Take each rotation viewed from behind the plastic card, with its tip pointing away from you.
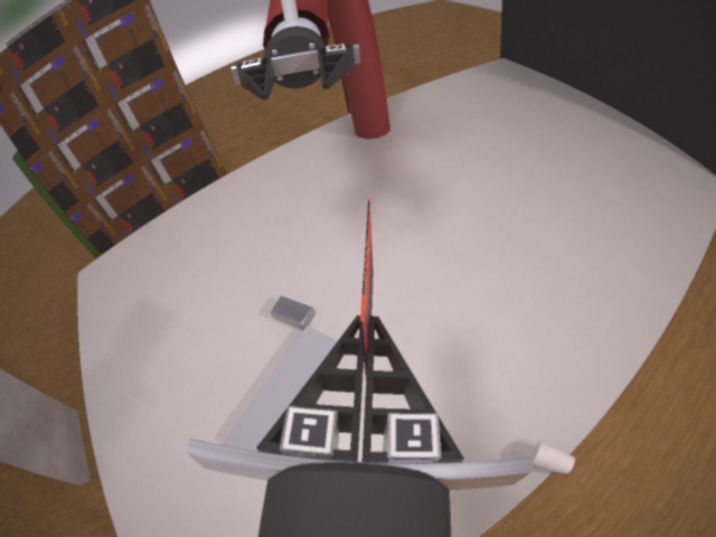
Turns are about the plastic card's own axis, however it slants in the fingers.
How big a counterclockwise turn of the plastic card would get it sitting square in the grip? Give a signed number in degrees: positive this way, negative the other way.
-4
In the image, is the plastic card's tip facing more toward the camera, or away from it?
Away
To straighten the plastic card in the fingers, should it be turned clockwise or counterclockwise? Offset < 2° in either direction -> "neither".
Clockwise
